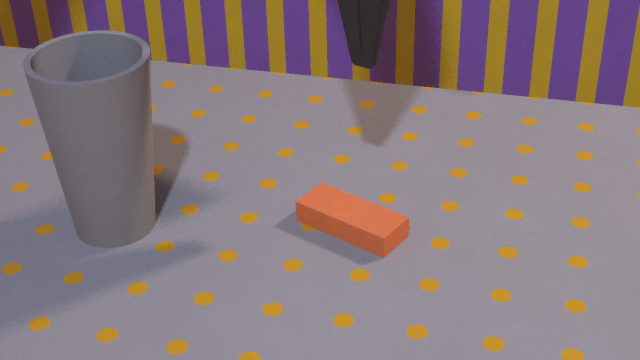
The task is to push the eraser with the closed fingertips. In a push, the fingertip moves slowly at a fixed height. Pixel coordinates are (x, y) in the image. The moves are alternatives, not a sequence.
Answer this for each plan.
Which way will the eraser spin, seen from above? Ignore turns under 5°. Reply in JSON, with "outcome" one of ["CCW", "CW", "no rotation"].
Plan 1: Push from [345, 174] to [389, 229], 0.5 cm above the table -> {"outcome": "CW"}
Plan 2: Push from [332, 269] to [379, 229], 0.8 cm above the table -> {"outcome": "CCW"}
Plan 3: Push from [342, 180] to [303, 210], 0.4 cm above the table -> {"outcome": "CCW"}
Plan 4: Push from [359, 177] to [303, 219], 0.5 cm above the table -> {"outcome": "CCW"}
